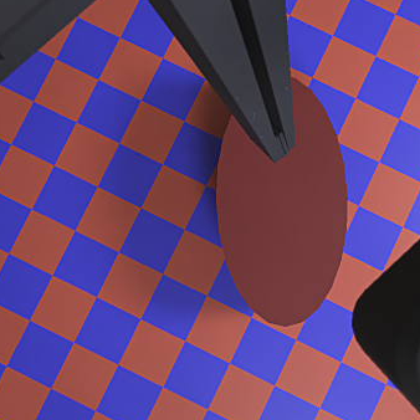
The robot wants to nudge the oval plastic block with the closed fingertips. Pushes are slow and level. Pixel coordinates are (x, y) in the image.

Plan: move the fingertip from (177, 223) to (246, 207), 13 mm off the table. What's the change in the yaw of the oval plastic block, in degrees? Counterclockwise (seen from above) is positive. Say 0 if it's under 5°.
0
